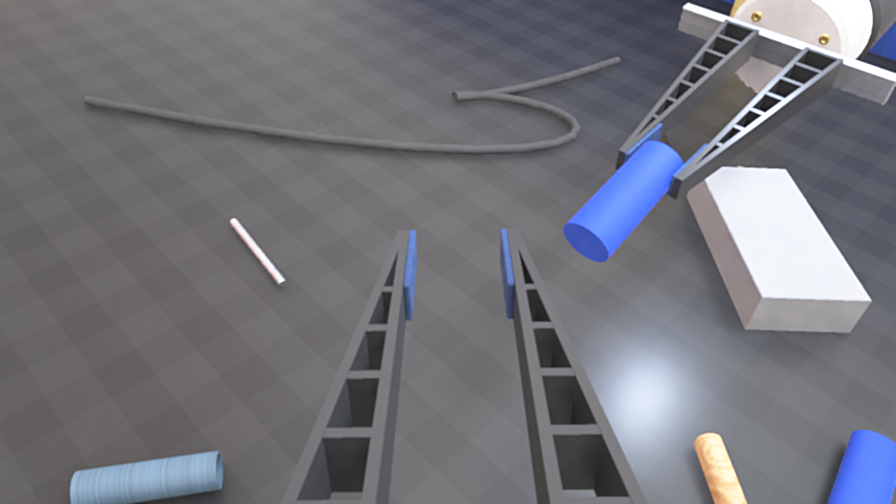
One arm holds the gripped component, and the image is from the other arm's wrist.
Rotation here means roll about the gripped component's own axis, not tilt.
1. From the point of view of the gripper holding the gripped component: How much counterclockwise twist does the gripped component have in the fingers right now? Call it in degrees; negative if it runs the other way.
+16.3
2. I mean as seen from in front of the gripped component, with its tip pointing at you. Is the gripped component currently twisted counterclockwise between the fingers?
no
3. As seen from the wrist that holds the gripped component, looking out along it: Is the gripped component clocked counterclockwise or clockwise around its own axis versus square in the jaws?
counterclockwise
